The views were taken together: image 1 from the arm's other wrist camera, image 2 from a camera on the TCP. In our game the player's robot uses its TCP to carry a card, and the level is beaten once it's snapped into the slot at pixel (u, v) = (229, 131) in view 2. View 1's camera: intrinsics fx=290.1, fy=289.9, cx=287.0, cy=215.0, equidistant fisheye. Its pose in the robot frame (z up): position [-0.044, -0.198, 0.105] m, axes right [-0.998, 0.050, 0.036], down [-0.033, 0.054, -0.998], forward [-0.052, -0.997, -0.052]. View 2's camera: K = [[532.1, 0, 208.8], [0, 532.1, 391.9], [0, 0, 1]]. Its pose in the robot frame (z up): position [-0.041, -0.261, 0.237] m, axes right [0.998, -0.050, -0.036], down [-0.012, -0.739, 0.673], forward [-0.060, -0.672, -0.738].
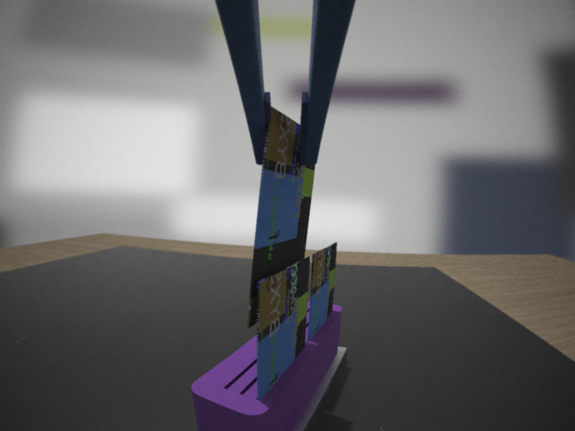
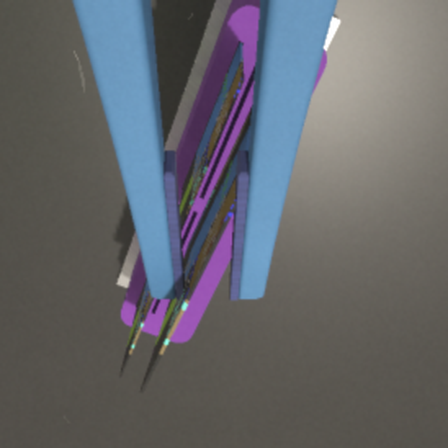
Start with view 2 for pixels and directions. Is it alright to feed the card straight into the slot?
Not yet. Tilt the card's rear end 4 degrees right and 2 degrees farther from the camera, pivoting on its tip. Shift the card 2.8 mm right and 6.5 mm closer to the camera. Then slide it straight in.
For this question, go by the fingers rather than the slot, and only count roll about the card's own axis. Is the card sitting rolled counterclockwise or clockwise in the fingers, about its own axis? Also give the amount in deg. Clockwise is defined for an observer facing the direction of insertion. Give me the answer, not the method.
24 degrees clockwise
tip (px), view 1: (277, 307)
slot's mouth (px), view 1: (270, 365)
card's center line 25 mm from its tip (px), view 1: (283, 257)
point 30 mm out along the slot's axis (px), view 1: (271, 310)
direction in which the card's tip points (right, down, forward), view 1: [-0.11, 0.99, 0.09]
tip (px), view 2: (219, 178)
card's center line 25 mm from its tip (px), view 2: (211, 205)
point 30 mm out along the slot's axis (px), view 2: (228, 160)
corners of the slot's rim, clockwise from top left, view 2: (259, 53), (264, 55), (204, 198), (199, 196)
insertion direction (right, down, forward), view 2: [0.04, -0.67, 0.74]
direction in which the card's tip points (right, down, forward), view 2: [0.11, -0.64, 0.76]
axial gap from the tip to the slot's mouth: 28.8 mm
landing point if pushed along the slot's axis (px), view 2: (221, 149)
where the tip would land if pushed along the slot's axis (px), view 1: (276, 358)
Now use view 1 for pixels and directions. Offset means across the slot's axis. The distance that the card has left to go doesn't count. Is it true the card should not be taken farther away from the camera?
Yes
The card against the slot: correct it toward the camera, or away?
toward the camera
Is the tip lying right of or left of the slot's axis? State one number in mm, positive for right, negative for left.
+3.1
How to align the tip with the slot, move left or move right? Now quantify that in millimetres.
3.1 mm left
